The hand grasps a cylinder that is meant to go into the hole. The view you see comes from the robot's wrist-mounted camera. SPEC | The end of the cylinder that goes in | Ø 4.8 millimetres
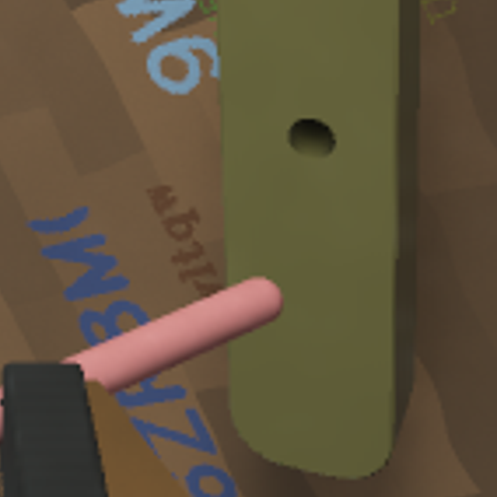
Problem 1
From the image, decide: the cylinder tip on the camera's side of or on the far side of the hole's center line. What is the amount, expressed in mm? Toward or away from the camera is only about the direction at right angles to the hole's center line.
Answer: 8 mm to the camera's side
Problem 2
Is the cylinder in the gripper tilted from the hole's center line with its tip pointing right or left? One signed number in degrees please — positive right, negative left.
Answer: 30
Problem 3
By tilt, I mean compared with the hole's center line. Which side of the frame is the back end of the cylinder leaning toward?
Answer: Left
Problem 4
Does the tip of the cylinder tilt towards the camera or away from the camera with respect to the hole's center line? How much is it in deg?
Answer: 10° towards
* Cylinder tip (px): (275, 293)
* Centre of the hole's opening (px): (311, 139)
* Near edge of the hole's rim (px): (320, 121)
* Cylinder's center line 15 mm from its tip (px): (164, 343)
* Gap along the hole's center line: 44 mm
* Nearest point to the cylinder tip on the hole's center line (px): (213, 326)
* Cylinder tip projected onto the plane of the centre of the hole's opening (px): (364, 107)
